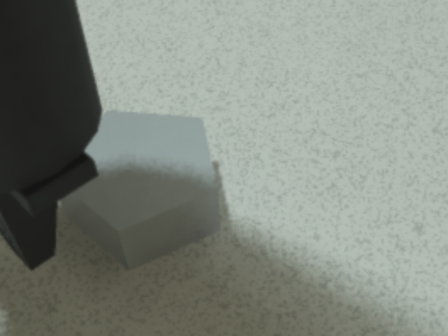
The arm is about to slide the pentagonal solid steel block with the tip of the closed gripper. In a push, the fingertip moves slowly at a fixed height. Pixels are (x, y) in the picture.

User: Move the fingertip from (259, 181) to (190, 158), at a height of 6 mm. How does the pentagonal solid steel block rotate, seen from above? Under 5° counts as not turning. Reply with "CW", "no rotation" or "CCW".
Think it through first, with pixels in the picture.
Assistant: In the picture, it goes mostly left.
The center of mass is at (144, 183). Projected to the push's height, it's at (146, 193).
The push's line passes above the center of mass.
Pushing left, above the center of mass, turns it counterclockwise.
Answer: CCW
